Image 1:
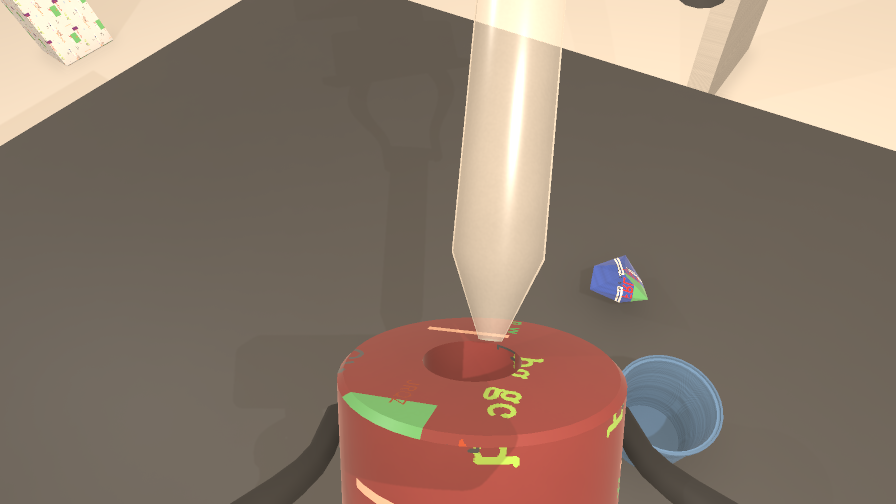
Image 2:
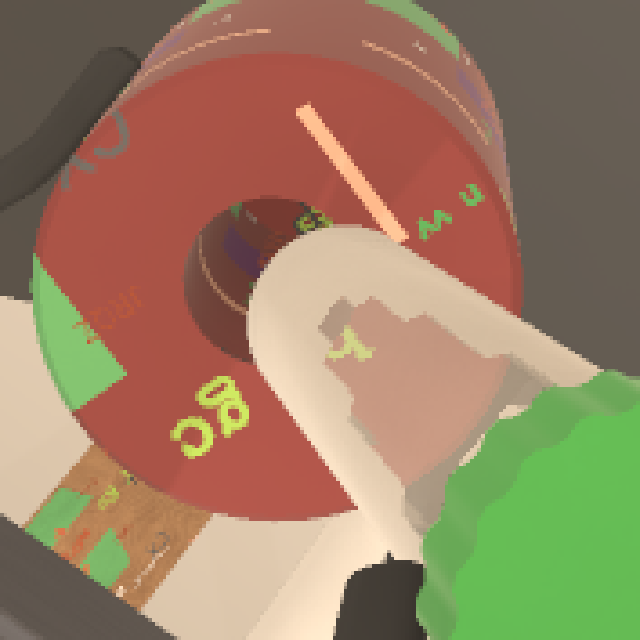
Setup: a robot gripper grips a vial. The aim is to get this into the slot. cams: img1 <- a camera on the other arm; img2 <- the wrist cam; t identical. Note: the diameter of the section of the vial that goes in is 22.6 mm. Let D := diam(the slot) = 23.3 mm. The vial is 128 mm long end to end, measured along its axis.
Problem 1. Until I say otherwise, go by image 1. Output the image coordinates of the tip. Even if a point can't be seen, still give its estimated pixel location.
(490, 339)
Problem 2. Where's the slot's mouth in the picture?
(472, 359)
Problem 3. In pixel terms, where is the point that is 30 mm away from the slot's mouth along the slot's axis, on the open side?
(473, 234)
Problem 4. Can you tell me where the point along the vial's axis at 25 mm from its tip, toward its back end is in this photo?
(499, 237)
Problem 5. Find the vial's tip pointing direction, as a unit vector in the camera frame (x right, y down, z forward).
[-0.10, 0.99, -0.08]
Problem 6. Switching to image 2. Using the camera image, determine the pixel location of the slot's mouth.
(271, 282)
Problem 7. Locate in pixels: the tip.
(311, 291)
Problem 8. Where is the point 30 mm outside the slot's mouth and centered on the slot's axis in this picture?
(248, 366)
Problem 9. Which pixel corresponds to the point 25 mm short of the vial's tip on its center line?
(348, 326)
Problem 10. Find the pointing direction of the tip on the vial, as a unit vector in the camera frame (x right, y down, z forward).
[-0.28, 0.00, 0.96]
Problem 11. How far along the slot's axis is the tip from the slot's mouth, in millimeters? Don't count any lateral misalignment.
3.6 mm
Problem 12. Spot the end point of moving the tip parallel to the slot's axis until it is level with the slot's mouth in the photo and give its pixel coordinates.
(313, 282)
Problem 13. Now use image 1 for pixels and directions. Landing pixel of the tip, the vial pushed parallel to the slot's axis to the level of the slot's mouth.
(490, 354)
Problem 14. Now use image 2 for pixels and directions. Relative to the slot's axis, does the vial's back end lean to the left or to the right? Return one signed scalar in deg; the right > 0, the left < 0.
11
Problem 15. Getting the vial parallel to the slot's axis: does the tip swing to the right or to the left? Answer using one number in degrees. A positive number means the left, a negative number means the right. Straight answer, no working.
-11
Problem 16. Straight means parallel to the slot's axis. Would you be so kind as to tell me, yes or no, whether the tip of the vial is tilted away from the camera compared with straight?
Yes
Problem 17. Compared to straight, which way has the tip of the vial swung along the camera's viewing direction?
Away from the camera
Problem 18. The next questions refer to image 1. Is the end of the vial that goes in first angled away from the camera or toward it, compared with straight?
toward
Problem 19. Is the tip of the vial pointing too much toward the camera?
Yes
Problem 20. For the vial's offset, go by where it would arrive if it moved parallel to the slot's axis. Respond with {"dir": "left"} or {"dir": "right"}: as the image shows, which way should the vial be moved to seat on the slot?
{"dir": "left"}
